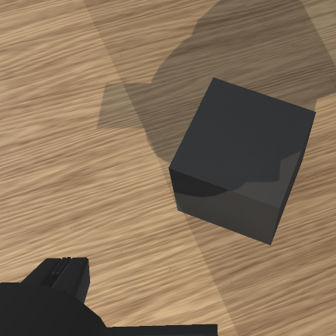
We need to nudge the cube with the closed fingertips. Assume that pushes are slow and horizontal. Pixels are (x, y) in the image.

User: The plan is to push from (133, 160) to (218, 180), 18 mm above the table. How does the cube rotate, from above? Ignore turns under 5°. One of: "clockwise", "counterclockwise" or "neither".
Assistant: counterclockwise
